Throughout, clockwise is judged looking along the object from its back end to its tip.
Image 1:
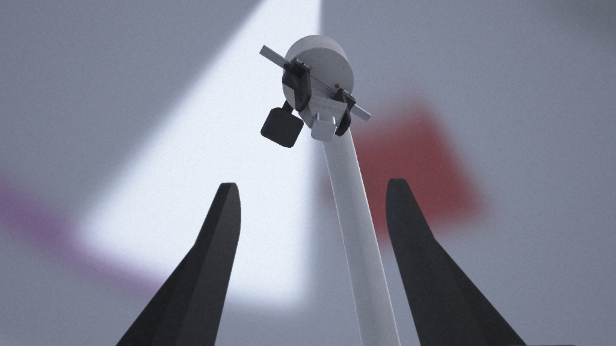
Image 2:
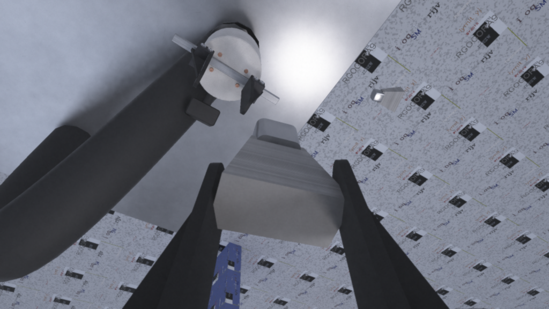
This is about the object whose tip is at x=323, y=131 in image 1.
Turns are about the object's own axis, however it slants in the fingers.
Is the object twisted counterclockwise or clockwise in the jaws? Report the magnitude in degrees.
Clockwise, 19.0°

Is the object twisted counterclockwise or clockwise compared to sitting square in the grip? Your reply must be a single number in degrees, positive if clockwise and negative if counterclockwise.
19.0

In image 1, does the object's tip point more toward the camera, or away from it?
Toward
